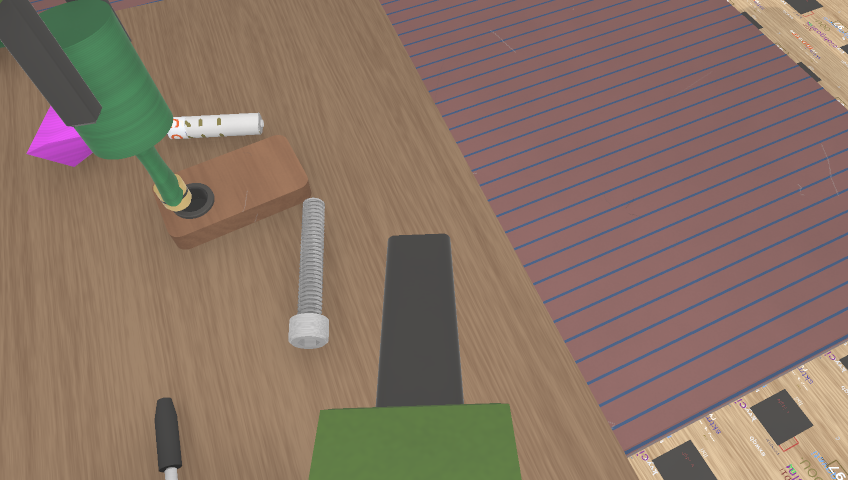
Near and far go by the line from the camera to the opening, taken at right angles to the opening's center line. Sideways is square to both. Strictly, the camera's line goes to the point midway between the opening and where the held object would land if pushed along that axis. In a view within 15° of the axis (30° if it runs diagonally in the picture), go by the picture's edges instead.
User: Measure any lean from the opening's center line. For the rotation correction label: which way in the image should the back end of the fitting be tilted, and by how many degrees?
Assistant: Right, 3°
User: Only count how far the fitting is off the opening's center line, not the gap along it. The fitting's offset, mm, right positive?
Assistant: -5 mm
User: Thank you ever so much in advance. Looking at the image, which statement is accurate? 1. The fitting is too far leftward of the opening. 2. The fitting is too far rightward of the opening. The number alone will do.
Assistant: 1
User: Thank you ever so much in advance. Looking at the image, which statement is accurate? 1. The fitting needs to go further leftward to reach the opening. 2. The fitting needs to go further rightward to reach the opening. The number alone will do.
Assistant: 2
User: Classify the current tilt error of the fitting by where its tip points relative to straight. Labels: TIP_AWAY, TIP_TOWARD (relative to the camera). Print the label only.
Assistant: TIP_TOWARD
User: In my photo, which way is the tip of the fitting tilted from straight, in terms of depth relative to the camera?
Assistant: Toward the camera
